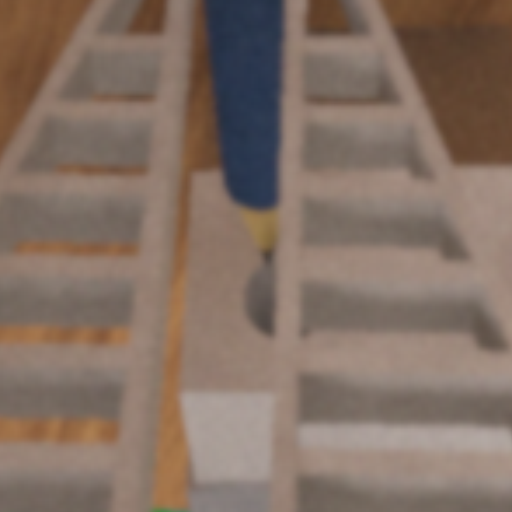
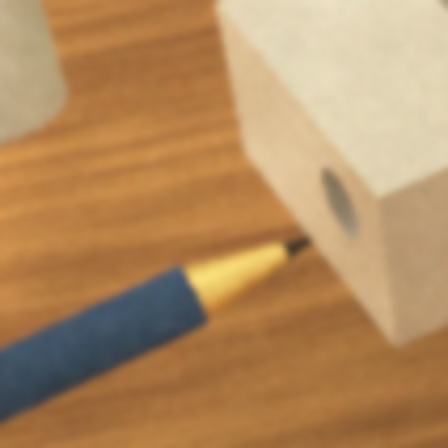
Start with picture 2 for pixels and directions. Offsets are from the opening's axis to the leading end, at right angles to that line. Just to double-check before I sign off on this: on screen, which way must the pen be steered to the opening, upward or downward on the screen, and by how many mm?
Upward, 2.9 mm
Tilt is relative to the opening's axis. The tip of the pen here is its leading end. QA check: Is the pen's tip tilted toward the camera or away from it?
The tip is tilted 1.5° toward the camera.
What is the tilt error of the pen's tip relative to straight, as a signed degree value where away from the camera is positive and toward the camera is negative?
-1.5°
